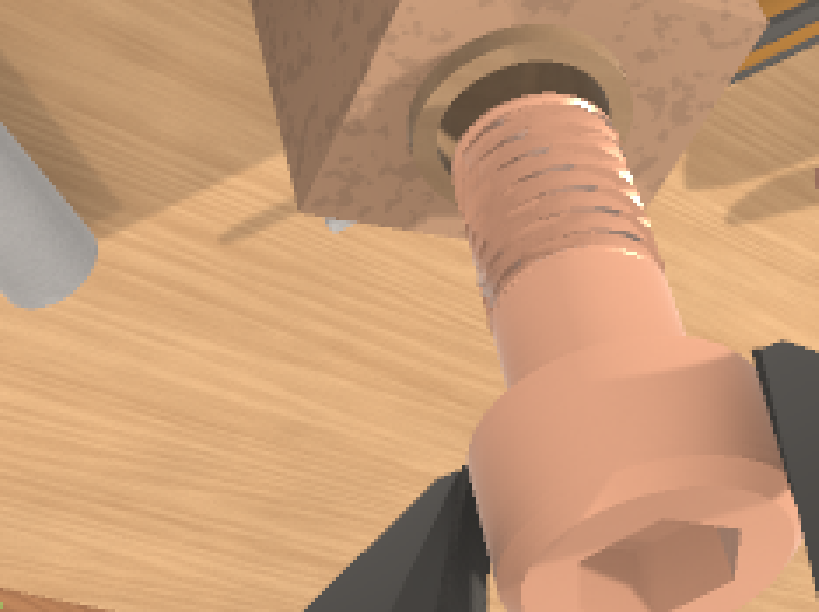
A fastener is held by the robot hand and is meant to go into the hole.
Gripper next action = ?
It's lined up and straight, so guide it straight in.
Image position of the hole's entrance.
(524, 130)
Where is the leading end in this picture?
(534, 154)
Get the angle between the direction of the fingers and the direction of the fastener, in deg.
35
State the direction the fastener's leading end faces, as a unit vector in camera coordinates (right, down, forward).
[-0.23, -0.79, 0.57]
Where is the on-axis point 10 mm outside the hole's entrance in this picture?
(545, 191)
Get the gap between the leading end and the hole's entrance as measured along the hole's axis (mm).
4
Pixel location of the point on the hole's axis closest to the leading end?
(532, 155)
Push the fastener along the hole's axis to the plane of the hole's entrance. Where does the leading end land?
(525, 130)
